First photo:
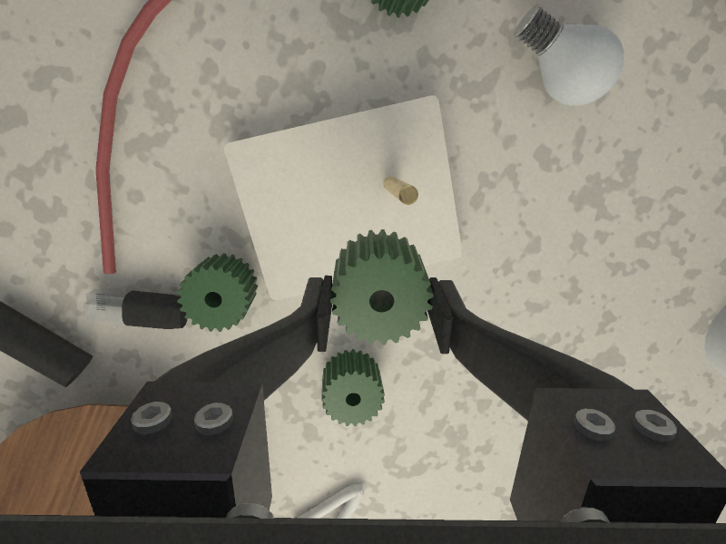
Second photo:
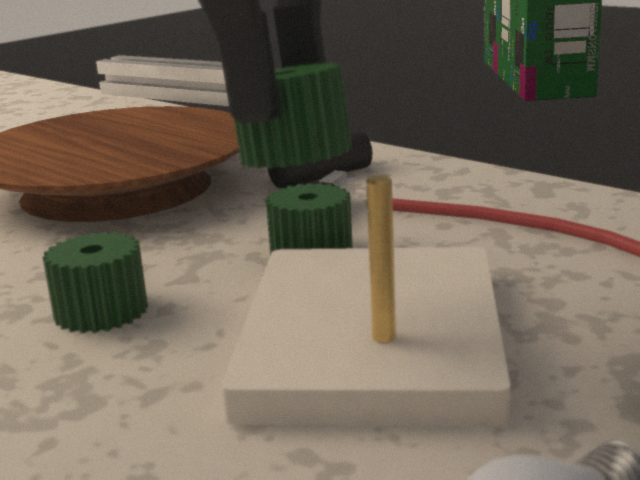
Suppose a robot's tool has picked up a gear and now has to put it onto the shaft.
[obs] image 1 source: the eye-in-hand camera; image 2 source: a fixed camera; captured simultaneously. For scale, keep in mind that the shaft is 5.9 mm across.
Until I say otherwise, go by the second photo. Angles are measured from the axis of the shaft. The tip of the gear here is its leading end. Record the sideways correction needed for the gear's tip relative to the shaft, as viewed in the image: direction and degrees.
Left, 5°
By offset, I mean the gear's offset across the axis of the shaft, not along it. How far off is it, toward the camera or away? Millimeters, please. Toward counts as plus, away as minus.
-15.9 mm
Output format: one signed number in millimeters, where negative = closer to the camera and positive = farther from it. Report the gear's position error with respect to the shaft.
15.9
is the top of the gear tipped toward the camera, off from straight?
no
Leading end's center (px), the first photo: (378, 271)
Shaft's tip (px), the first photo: (408, 195)
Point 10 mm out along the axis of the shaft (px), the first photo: (415, 199)
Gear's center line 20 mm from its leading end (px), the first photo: (381, 301)
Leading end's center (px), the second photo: (296, 154)
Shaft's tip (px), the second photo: (378, 178)
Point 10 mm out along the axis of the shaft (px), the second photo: (377, 135)
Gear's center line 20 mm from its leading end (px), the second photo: (284, 73)
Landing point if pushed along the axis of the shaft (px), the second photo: (296, 162)
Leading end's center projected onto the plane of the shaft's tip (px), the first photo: (378, 269)
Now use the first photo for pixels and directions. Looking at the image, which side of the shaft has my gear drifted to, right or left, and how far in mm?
Left, 9.1 mm
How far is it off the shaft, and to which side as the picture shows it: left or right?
9.1 mm to the left
